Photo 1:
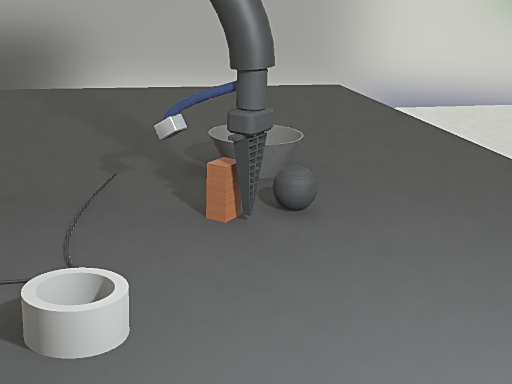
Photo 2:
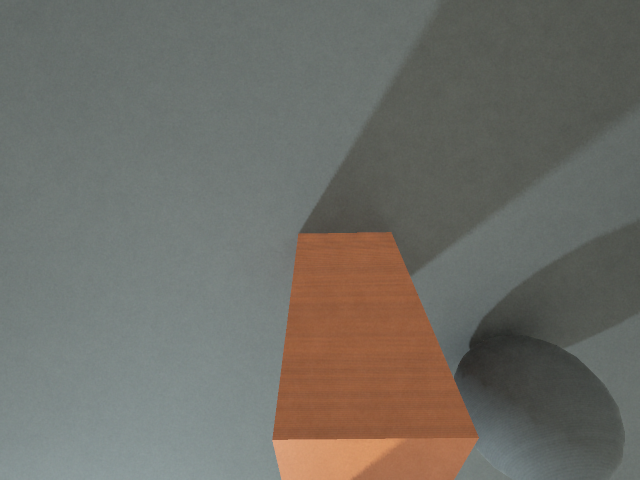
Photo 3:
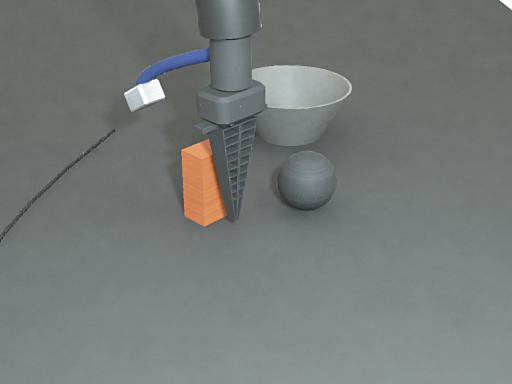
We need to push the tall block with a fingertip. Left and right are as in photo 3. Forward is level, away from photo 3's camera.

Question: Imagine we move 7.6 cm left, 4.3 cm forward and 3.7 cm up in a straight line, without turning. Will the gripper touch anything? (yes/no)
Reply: yes
